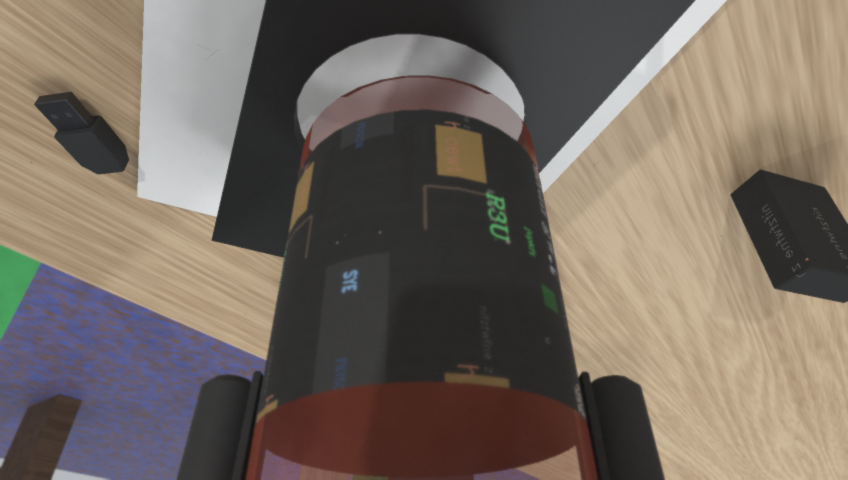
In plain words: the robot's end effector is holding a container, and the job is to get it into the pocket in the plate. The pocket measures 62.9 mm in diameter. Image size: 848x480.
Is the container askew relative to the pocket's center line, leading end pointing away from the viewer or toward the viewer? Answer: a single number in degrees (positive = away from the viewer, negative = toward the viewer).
-0.7

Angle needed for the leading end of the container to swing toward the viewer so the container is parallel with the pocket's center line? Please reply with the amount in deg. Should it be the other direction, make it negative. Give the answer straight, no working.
-0.7
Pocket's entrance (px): [410, 138]
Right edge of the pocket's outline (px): [525, 140]
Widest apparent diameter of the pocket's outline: 232 px
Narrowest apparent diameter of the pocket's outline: 177 px
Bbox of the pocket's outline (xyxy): [294, 34, 526, 212]
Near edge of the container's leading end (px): [420, 77]
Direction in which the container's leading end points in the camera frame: [-0.01, -0.81, 0.59]
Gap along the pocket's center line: 10.2 mm
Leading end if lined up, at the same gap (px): [410, 165]
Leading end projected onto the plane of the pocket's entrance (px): [418, 139]
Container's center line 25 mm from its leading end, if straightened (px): [418, 242]
